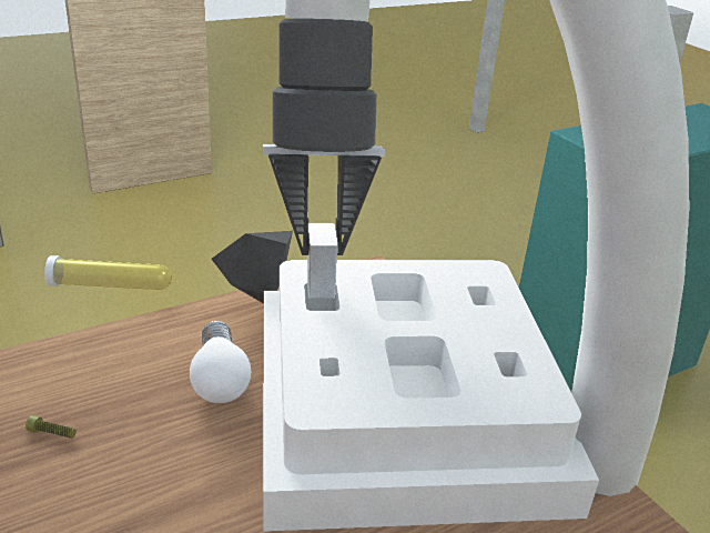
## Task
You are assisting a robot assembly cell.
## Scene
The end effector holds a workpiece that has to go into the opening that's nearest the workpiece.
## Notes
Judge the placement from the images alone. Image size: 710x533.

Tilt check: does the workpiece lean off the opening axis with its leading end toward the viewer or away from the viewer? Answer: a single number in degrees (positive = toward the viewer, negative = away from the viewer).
0.0
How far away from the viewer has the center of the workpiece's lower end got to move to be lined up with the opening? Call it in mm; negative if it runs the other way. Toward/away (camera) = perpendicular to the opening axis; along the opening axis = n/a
-1.7
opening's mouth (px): (321, 296)
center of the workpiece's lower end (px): (320, 286)
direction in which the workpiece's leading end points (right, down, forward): [-0.06, 0.85, 0.52]
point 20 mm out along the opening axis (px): (322, 276)
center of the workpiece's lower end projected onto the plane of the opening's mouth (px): (320, 295)
